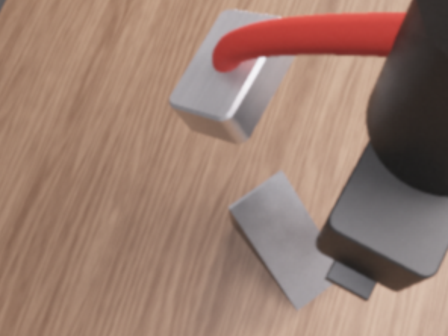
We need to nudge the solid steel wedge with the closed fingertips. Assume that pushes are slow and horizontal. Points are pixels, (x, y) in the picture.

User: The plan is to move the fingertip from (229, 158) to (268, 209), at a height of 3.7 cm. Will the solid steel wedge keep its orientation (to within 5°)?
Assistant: Yes.
